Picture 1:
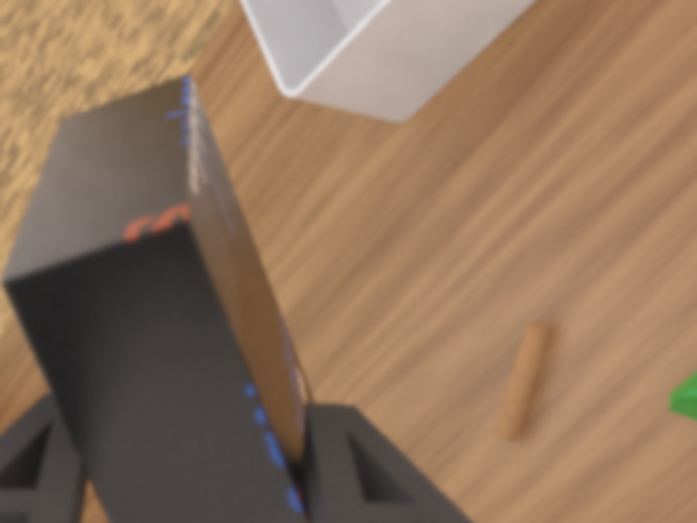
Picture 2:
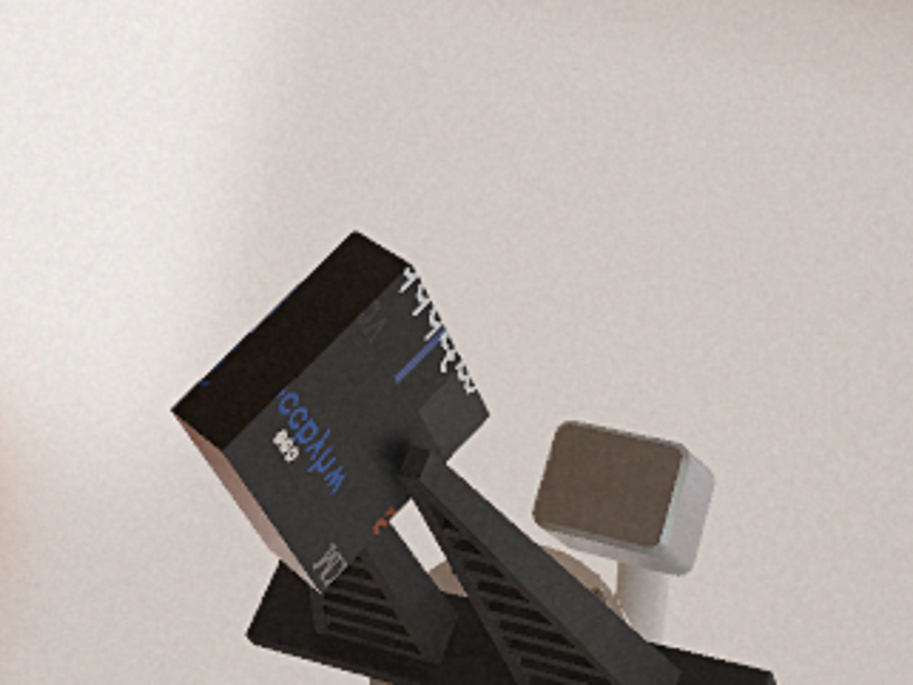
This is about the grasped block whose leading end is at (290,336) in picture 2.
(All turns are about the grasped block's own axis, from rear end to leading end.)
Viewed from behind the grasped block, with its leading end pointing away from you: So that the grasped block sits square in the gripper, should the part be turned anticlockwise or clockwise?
Clockwise
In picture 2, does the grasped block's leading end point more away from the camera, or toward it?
Toward
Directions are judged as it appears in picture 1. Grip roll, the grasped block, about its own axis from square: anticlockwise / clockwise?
Anticlockwise
